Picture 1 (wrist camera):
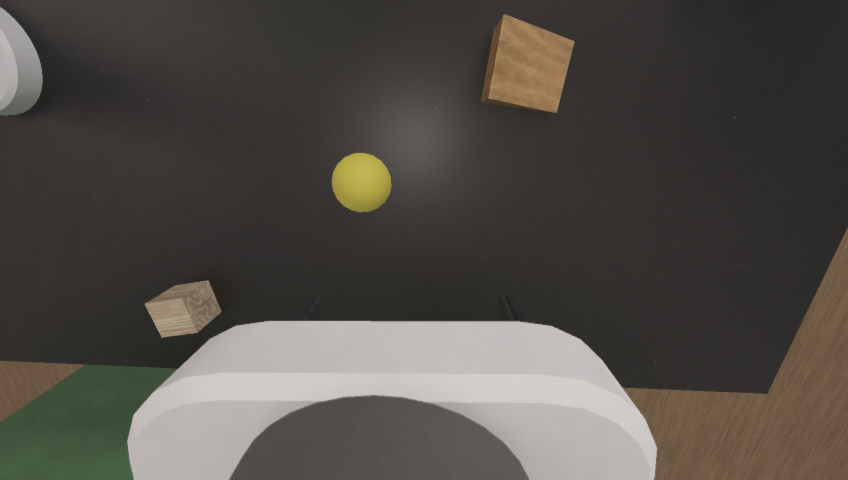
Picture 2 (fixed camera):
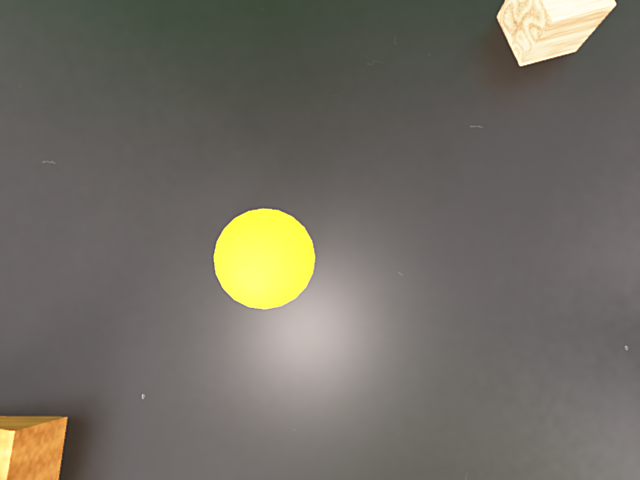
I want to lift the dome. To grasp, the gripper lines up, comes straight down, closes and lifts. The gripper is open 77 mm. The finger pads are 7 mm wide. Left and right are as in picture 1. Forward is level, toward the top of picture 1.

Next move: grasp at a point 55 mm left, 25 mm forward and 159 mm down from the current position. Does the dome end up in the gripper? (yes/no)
yes

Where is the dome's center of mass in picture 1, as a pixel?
[359, 184]
